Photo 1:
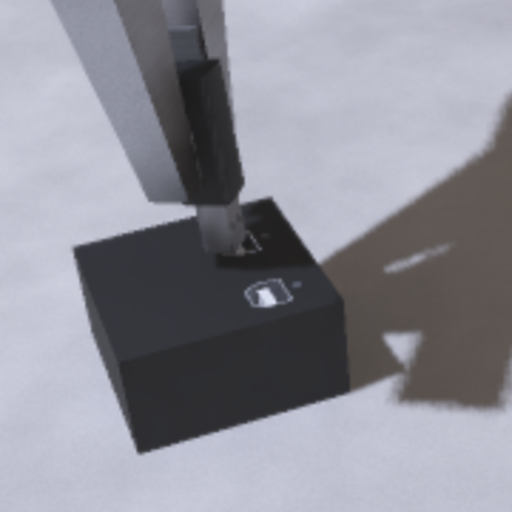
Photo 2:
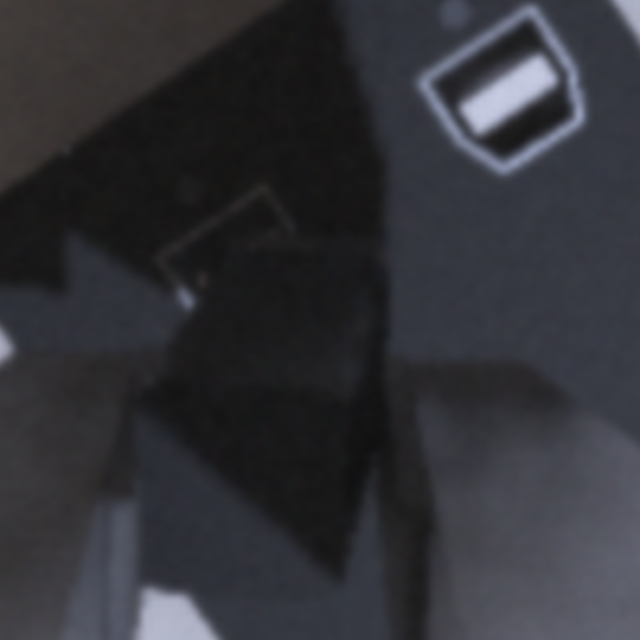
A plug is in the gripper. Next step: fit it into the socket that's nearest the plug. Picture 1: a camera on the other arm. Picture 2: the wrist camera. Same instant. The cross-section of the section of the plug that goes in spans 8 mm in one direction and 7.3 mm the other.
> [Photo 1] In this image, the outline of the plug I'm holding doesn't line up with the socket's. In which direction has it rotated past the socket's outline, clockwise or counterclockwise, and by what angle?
Clockwise, 36°.
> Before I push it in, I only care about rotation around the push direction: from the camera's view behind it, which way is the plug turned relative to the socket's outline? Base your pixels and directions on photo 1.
Clockwise
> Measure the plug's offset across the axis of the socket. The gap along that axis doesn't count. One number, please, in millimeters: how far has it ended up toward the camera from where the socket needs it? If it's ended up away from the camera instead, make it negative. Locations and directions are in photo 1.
+4.7 mm
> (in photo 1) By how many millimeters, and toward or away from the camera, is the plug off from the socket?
4.7 mm toward the camera.
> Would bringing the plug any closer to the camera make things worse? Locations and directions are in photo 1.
Yes
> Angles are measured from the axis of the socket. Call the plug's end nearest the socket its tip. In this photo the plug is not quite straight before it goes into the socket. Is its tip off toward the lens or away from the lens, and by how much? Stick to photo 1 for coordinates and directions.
Toward the lens, 6°
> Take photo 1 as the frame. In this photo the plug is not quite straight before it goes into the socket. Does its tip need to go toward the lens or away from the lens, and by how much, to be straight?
Away from the lens, 6°
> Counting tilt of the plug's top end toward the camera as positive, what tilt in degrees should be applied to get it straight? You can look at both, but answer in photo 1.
6°
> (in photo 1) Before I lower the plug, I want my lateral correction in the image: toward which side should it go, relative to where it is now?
The right.
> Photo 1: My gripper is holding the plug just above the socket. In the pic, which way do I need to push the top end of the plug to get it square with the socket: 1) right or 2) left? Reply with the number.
1
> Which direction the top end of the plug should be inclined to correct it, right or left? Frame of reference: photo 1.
It should be inclined to the right.
